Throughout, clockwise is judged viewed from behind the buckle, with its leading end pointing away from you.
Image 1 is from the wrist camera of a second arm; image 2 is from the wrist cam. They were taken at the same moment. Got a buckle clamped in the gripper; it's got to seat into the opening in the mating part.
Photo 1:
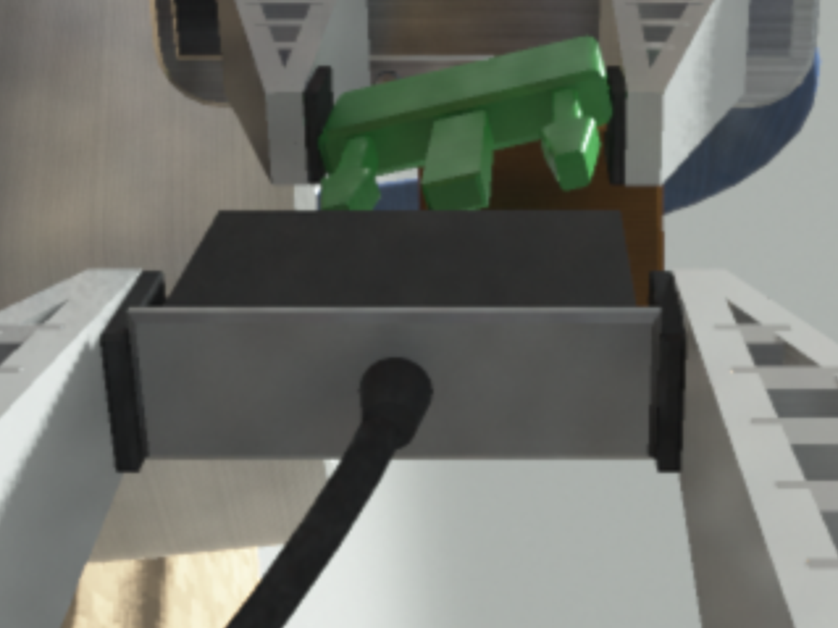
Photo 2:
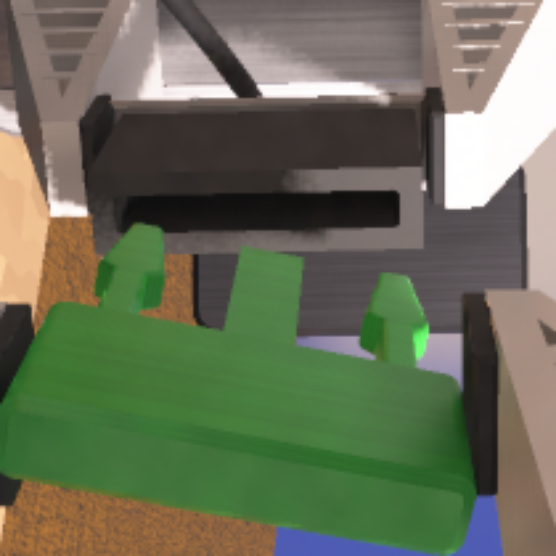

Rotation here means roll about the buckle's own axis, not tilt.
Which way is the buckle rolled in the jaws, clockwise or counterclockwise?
clockwise
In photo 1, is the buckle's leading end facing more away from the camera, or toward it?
toward
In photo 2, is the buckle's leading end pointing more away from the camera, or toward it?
away
